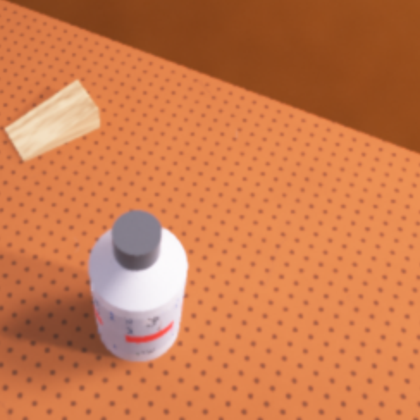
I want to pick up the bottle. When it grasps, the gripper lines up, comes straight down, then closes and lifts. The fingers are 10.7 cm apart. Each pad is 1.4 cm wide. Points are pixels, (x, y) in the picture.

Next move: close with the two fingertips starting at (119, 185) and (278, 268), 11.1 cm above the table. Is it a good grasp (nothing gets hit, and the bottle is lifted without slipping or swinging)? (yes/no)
no
